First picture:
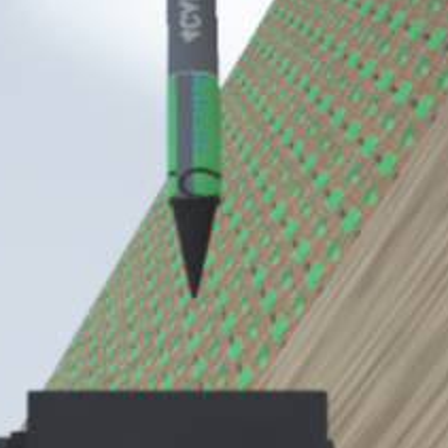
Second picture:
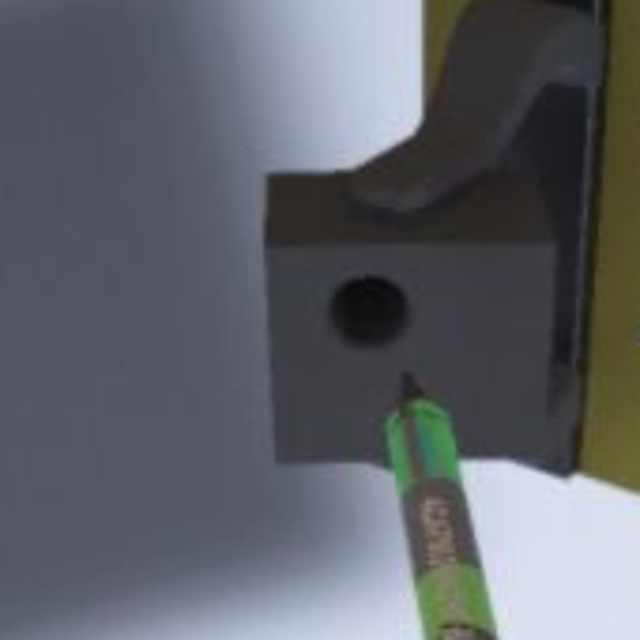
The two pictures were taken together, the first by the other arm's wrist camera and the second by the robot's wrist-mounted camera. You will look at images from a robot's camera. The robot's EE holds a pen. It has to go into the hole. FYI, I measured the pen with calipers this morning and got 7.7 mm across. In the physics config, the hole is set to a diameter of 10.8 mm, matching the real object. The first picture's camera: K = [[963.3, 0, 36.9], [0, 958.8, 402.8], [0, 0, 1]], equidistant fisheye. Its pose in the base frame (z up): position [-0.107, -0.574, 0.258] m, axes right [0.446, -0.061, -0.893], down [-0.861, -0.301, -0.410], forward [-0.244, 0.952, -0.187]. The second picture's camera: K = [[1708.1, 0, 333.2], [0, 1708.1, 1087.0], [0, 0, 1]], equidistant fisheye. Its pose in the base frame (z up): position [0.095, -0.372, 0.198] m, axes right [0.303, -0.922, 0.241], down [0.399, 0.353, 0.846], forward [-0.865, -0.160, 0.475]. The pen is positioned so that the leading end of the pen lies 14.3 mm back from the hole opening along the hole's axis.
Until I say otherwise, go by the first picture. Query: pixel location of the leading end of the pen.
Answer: [194, 298]

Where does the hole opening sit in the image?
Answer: [203, 403]

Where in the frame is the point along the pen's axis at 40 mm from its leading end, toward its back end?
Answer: [192, 30]

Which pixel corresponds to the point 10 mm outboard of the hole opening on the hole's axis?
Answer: [202, 333]

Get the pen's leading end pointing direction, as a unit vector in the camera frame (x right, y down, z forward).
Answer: [-0.02, 1.00, -0.02]

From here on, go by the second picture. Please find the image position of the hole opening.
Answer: [369, 313]

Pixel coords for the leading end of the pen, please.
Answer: [406, 374]

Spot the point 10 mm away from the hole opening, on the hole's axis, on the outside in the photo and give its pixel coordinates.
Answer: [372, 347]

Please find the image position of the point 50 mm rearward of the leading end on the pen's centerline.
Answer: [451, 593]

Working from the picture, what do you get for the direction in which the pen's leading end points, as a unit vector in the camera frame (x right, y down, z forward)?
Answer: [-0.06, -0.78, 0.62]

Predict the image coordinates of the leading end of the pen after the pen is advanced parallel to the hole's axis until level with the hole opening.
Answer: [401, 324]

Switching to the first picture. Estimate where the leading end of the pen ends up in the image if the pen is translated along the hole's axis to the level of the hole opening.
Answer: [195, 401]

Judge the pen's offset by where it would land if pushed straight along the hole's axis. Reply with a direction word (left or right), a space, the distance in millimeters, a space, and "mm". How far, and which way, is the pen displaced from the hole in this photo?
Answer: left 1.1 mm

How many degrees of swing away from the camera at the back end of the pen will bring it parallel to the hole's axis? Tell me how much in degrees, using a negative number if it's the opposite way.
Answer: 2

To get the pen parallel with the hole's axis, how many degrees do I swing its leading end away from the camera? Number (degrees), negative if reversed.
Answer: -2

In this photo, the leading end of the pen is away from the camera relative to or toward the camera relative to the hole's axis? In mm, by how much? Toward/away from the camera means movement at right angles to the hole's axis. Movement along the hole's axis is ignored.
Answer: Toward, 4.5 mm

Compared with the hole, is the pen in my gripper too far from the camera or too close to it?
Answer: It's too close to the camera.

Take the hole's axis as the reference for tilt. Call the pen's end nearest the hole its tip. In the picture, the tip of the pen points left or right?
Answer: left

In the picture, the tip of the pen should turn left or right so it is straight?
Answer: right

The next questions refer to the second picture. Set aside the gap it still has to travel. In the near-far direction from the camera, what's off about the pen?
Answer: It's too far from the camera.

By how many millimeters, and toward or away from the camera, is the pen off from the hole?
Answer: 2.2 mm away from the camera.

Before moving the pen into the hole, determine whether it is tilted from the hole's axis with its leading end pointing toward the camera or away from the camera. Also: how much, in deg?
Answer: Away, 1°

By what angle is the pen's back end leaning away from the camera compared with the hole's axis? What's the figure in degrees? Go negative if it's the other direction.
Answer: -1
